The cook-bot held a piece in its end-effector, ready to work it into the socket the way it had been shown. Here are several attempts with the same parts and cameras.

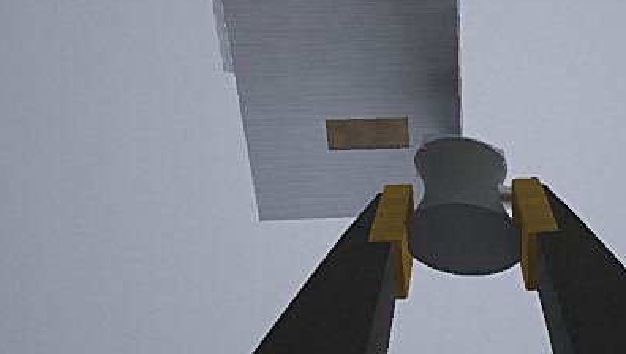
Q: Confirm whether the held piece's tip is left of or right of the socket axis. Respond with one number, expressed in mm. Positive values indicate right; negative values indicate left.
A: 30

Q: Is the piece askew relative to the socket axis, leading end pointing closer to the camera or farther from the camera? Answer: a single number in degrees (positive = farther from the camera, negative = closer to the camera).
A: 0

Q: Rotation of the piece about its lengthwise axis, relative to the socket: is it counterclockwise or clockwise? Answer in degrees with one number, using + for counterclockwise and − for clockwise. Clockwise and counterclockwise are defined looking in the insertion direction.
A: -13

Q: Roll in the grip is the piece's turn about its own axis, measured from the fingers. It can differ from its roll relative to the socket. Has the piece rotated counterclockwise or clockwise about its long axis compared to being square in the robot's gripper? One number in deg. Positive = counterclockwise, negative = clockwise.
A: -14
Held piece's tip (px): (460, 141)
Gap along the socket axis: 4 mm

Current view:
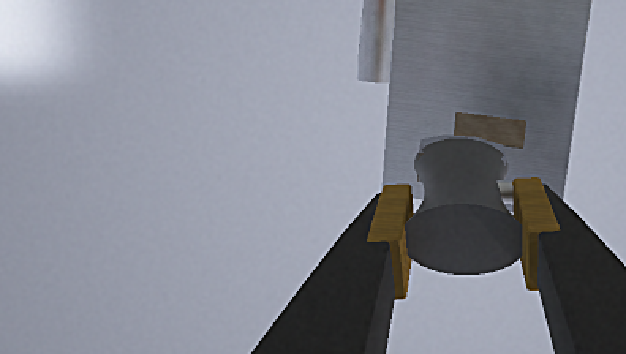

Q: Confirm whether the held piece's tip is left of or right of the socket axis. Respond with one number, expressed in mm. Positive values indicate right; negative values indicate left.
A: -7

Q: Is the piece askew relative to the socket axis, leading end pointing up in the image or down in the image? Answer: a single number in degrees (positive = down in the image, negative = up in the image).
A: -9

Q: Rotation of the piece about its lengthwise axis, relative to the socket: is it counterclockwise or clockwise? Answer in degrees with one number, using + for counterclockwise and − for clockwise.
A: 0

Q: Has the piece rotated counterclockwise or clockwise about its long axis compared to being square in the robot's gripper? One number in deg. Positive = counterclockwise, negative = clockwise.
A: -7
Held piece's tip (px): (460, 141)

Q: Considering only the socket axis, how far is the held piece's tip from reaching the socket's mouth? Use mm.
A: Hard to tell when looking along the axis: probably 7 to 27 mm. A side view would help.

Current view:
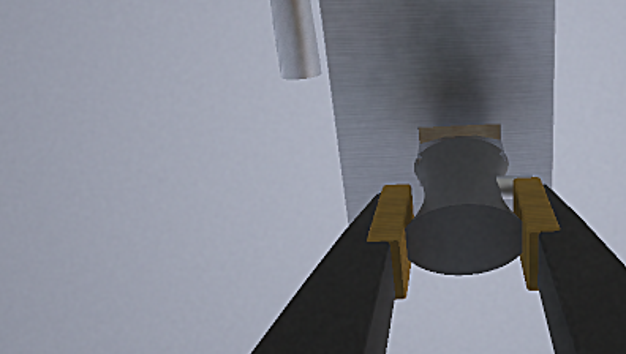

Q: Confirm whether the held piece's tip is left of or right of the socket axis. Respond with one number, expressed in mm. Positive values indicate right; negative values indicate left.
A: 0

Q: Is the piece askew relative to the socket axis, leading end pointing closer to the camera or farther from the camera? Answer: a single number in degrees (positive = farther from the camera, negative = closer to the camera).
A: 0

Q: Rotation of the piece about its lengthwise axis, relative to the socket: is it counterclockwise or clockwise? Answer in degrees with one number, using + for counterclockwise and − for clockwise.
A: 0

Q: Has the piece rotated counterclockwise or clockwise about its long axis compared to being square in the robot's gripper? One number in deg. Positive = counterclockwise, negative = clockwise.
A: 0
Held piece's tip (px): (460, 141)
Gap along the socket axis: 0 mm

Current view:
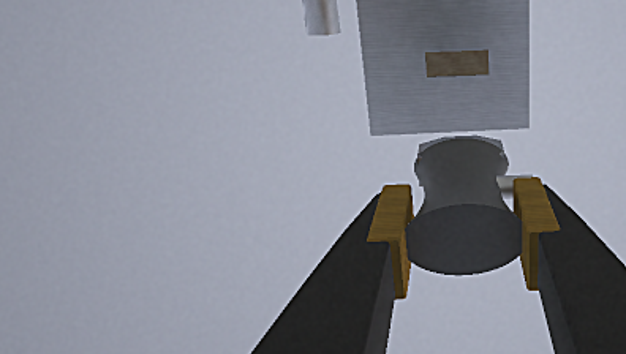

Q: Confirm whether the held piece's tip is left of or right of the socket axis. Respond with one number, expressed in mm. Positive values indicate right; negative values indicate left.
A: 0

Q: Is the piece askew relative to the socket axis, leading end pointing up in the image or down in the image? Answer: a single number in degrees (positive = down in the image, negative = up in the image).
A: 0

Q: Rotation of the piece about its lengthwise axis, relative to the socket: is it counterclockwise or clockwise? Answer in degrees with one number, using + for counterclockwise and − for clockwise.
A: 0

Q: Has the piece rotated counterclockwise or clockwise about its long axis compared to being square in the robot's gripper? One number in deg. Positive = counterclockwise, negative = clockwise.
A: 0
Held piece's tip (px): (460, 141)

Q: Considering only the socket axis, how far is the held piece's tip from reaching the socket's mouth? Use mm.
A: Hard to tell when looking along the axis: probably 37 to 60 mm. A side view would help.

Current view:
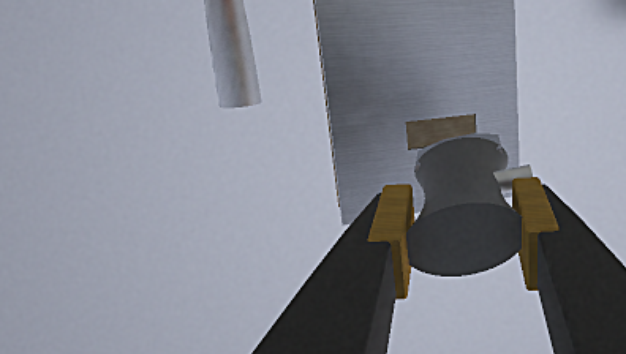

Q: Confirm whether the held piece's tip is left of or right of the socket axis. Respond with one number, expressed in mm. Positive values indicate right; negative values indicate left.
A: 0

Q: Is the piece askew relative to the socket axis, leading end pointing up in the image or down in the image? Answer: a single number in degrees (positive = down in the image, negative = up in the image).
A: -6

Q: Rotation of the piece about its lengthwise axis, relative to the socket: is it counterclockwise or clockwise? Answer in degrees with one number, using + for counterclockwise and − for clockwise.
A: 9

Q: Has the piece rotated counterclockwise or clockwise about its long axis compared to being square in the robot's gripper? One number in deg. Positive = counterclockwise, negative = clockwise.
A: 9
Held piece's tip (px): (460, 141)
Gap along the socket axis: 25 mm

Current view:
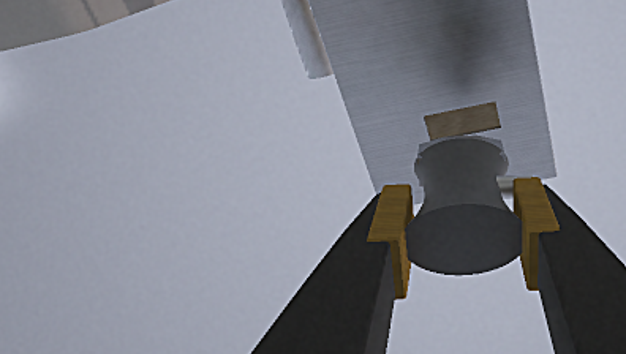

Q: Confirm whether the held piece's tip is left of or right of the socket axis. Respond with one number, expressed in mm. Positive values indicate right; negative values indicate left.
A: 0

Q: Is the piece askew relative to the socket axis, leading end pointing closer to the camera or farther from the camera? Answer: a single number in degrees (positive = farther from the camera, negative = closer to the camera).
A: 6

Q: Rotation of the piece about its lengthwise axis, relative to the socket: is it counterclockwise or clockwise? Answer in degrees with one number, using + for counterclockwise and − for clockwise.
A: -10

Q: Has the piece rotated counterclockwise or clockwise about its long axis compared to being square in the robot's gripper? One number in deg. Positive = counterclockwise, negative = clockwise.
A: 0
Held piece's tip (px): (460, 141)
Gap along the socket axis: 20 mm

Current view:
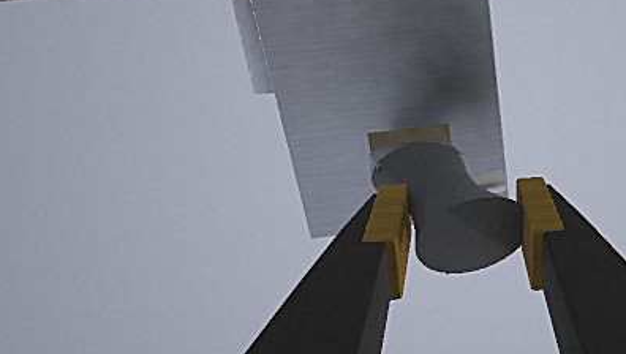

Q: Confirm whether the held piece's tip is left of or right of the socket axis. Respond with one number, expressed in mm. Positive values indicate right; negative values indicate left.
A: -3

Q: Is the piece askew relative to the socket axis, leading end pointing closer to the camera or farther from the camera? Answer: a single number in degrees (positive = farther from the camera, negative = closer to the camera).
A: 8

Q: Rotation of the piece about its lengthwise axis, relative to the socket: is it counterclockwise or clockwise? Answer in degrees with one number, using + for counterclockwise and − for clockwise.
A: -7

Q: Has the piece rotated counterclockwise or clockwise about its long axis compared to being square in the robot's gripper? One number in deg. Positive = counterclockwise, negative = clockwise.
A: -2
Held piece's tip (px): (399, 149)
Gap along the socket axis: 6 mm
